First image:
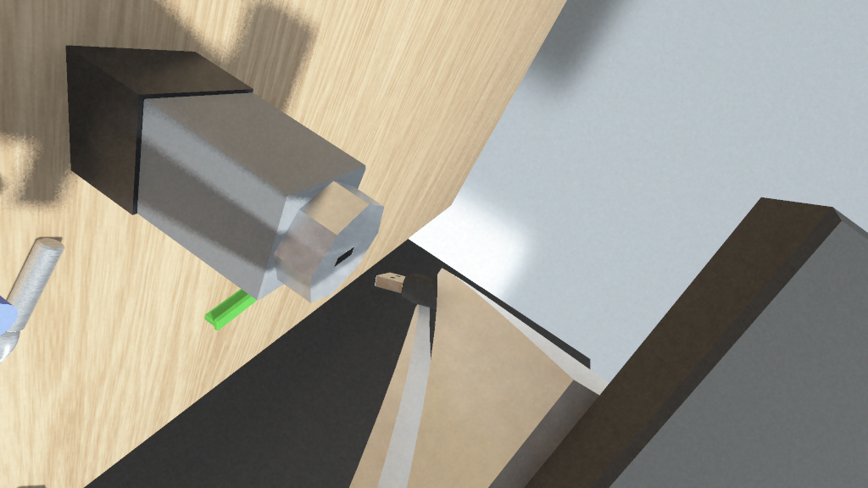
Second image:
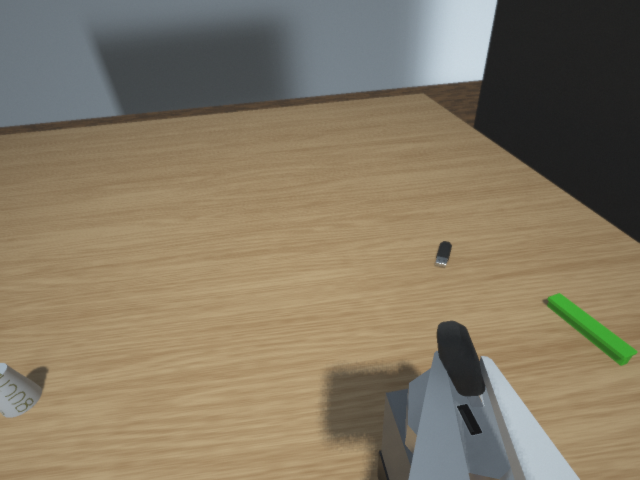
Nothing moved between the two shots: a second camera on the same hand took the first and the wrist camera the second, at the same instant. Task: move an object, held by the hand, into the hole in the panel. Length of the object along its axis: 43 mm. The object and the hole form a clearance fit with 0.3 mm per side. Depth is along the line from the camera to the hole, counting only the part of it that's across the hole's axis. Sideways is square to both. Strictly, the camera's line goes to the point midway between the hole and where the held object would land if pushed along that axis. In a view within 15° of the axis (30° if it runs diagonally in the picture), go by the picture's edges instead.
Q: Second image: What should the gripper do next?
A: Tilt the object's rear end 16° to the right and 17° away from the viewer, pivoting on its tip. Twist it 20° anticlockwise, as seen from its rear end. Shift the object 1.1 mm to the right and 1.1 mm toward the viewer. Then guide it straight in.
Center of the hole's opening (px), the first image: (344, 256)
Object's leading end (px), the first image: (382, 279)
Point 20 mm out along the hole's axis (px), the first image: (384, 283)
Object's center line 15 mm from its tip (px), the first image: (415, 287)
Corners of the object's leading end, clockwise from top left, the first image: (376, 275), (389, 272), (387, 282), (374, 286)
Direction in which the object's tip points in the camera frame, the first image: [-0.92, -0.20, 0.32]
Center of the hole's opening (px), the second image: (469, 419)
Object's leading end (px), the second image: (475, 391)
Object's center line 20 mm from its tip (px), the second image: (464, 367)
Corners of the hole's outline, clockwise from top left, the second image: (456, 406), (467, 403), (482, 433), (471, 435)
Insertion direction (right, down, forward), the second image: [0.07, 0.81, 0.58]
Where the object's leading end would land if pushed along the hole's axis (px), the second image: (467, 415)
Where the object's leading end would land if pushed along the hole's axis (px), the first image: (346, 254)
